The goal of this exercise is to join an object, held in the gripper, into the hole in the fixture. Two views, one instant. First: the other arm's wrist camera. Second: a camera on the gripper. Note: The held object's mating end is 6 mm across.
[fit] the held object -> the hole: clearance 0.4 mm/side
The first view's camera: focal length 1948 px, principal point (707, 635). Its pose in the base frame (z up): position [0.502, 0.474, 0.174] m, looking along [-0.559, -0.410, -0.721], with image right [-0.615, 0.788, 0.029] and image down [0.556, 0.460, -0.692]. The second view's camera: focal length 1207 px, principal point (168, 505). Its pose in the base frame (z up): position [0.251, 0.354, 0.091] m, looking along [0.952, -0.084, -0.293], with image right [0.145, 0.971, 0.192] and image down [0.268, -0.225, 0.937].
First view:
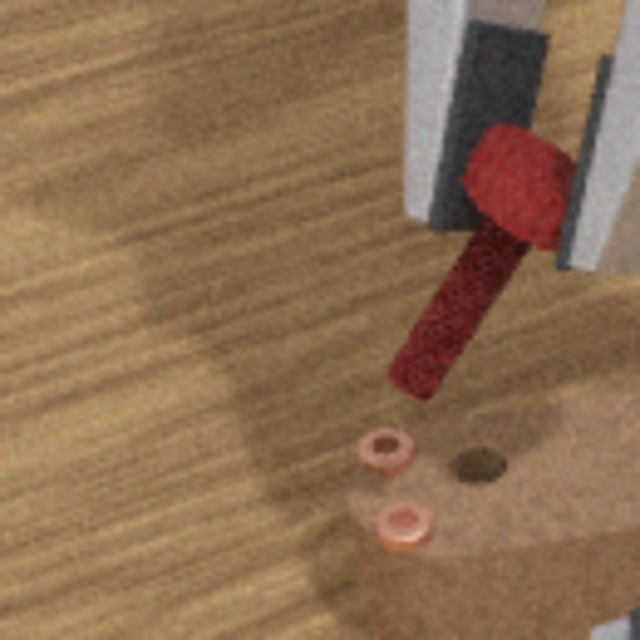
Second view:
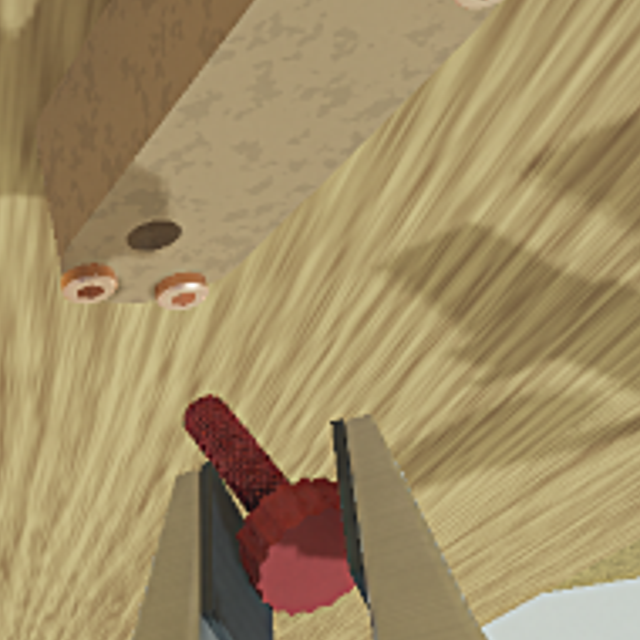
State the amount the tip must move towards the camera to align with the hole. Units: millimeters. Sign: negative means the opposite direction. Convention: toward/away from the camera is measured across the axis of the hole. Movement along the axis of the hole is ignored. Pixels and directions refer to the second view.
10.4

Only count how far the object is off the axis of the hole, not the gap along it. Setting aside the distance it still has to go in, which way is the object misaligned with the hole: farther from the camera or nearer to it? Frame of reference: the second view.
Farther

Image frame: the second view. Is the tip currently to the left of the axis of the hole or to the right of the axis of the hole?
right

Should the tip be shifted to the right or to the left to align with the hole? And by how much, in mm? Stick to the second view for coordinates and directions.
1.3 mm left

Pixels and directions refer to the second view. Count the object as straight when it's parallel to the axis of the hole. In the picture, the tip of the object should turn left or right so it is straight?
right

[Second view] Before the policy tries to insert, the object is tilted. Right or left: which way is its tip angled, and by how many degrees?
Left, 17 degrees

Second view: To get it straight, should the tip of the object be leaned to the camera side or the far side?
Lean it 30° to the camera side.

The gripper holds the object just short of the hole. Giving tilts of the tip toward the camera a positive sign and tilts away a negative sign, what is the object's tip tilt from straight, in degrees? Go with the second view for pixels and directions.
-30°

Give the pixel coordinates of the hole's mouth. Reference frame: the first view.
(478, 465)

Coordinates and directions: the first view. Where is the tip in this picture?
(409, 384)

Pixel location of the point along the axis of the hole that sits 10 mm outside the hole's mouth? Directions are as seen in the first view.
(473, 400)

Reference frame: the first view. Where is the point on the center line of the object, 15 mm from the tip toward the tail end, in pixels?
(478, 277)

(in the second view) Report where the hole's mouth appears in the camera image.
(153, 236)

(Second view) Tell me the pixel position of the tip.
(204, 414)

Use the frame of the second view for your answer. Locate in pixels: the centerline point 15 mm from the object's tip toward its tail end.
(258, 484)

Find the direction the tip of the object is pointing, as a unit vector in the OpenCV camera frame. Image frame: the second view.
[-0.39, -0.58, 0.72]

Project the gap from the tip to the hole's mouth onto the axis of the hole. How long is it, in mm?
19.4 mm

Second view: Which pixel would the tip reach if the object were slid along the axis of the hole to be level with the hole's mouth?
(173, 274)

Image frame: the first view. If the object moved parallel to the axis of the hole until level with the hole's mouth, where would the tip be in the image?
(422, 514)

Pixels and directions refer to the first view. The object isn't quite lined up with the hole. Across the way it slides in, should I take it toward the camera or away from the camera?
away

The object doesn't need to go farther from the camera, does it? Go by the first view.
Yes, it does.
